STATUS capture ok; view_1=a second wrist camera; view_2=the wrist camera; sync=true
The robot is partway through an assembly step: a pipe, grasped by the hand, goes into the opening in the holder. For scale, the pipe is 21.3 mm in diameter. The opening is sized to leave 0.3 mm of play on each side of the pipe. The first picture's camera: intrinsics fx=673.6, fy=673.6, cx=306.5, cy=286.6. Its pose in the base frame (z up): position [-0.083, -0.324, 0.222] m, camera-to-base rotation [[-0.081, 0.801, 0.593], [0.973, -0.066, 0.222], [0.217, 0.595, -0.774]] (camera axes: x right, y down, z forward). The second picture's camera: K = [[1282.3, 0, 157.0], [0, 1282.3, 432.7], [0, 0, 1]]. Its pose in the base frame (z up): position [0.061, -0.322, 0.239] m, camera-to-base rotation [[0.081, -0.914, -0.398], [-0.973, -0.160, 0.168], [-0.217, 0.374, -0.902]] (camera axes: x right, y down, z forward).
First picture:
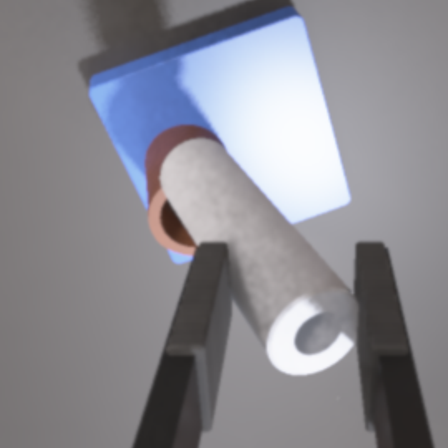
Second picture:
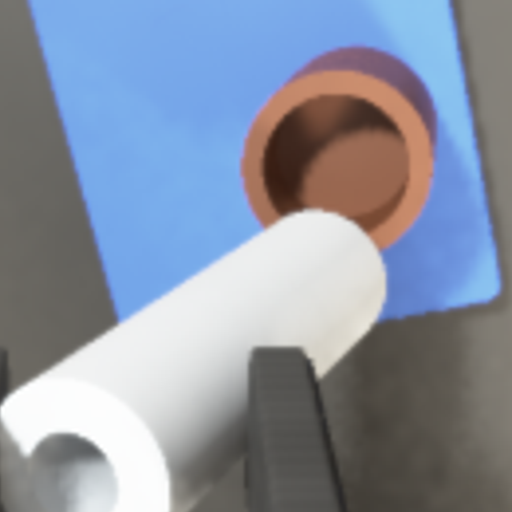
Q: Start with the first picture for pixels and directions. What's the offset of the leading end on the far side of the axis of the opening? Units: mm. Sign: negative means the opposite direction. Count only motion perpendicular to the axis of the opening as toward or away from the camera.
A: -16
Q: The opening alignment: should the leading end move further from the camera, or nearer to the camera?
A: further
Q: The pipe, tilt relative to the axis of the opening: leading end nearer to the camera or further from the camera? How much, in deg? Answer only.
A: 0°
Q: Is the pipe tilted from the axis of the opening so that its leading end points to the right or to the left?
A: left
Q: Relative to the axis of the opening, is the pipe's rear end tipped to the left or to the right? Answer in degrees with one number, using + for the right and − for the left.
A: +13
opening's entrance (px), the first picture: (197, 216)
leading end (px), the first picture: (197, 174)
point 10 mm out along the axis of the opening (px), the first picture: (200, 234)
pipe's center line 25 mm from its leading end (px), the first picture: (228, 215)
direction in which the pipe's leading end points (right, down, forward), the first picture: [-0.43, -0.53, 0.73]
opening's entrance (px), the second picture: (335, 169)
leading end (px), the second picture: (317, 280)
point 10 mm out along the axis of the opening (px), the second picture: (328, 182)
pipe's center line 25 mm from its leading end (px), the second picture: (257, 329)
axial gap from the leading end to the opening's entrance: 4 mm
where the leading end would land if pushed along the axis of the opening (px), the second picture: (320, 273)
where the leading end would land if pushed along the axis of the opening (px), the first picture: (196, 168)
